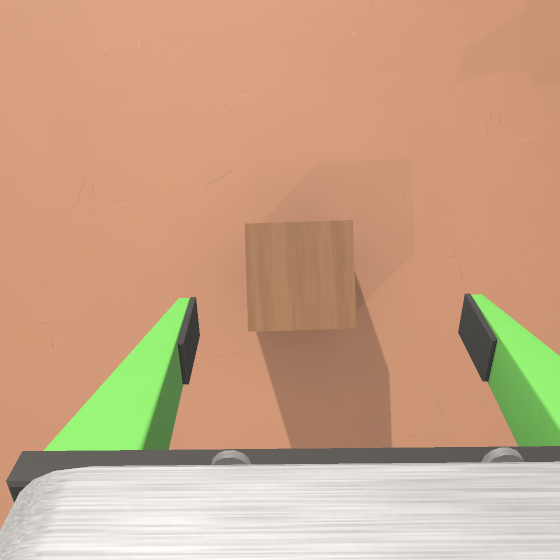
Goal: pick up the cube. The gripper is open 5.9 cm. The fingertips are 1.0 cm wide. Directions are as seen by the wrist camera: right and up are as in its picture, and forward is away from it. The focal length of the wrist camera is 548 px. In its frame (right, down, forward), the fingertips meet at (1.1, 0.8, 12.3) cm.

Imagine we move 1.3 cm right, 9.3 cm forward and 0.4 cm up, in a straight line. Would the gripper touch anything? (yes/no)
yes
